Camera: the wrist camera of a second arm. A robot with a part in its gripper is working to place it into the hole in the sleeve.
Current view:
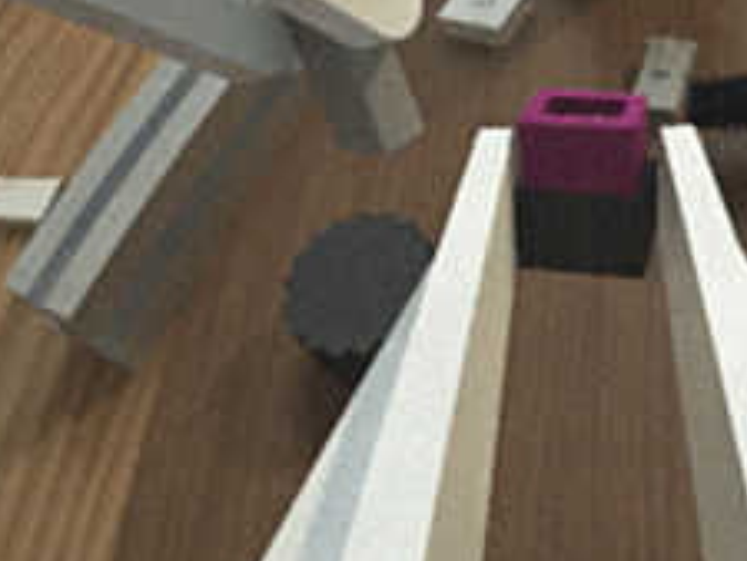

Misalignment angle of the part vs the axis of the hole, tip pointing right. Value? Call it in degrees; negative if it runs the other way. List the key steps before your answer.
Tip at [380, 141]
10 mm back along its center line: [351, 69]
If it were straight, that would be at [370, 67]
The difference has a component of 19.8 px left
At about 8.15 px/mm, that's 19.8 / 8.15 = 2.4 mm
Its tail end leans asin(2.4 / 10) = 14° that way, so its tip points right
So: 14
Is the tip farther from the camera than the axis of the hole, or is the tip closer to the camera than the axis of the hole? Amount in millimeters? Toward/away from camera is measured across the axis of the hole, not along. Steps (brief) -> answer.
Tip at [380, 141], hole at [584, 106]
Gap along the axis ≈ 3.8 mm
Pushed straight in, it lands at [384, 169]
Its miss has a component of 44.3 px closer to the camera
Scale that way ≈ 3.1 px/mm
Offset = 44.3 / 3.1 = 14.3 mm
So: 14.3 mm closer
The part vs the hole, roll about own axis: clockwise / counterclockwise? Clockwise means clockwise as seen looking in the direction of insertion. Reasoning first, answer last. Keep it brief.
Across its tip, its midline runs from [360, 154] to [400, 129]
Matched to the hole, that would run from [370, 154] to [390, 130]
So it's rolled about 29° clockwise
So: Clockwise
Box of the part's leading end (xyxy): [336, 127, 427, 157]
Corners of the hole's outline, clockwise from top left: [549, 95], [628, 99], [620, 118], [538, 114]
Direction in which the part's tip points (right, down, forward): [0.28, 0.84, 0.47]
